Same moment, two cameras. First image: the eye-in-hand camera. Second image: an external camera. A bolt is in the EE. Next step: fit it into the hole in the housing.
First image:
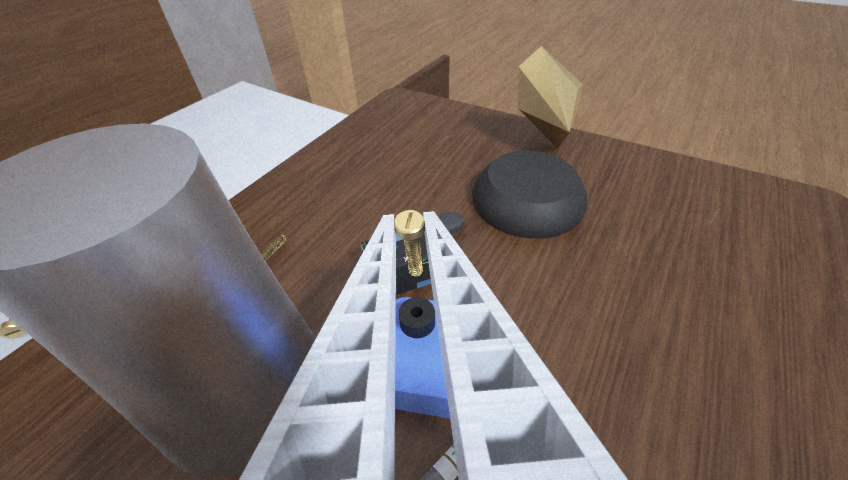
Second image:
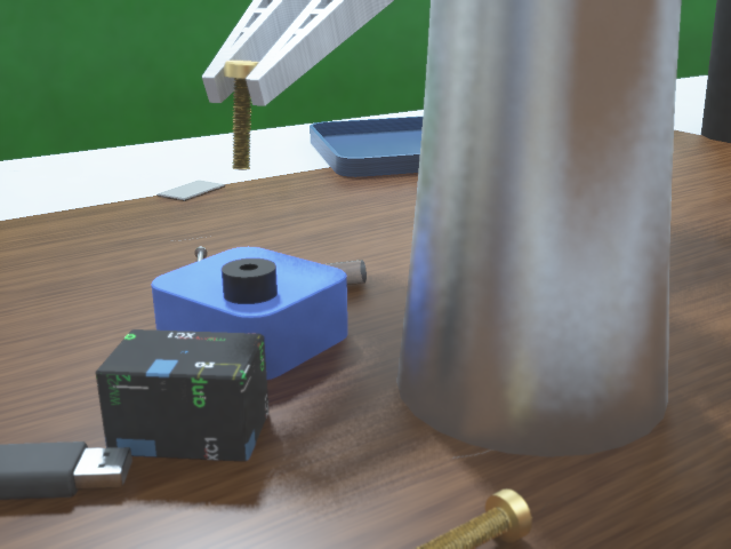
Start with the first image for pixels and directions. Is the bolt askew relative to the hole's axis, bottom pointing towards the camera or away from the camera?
away
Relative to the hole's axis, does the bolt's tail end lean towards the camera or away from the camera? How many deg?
6° towards
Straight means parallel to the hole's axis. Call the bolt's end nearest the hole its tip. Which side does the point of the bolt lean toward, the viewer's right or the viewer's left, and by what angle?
The viewer's right, 2°
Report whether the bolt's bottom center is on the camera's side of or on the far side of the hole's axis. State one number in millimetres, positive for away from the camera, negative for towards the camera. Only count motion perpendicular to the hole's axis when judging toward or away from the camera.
-1.1
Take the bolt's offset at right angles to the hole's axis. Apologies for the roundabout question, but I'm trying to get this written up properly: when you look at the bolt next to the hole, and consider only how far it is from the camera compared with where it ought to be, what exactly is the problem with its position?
It's too close to the camera
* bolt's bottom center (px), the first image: [415, 271]
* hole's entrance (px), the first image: [416, 312]
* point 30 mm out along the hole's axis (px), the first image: [413, 273]
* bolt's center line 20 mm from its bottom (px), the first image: [411, 242]
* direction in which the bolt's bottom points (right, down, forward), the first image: [0.06, 0.62, 0.78]
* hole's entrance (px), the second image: [248, 267]
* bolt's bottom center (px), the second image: [241, 168]
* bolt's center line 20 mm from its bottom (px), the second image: [242, 104]
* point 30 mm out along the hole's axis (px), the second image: [242, 178]
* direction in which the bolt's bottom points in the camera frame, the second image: [-0.06, 0.96, 0.29]
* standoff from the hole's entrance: 32.6 mm
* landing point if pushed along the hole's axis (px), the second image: [247, 265]
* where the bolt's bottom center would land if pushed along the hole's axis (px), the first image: [419, 313]
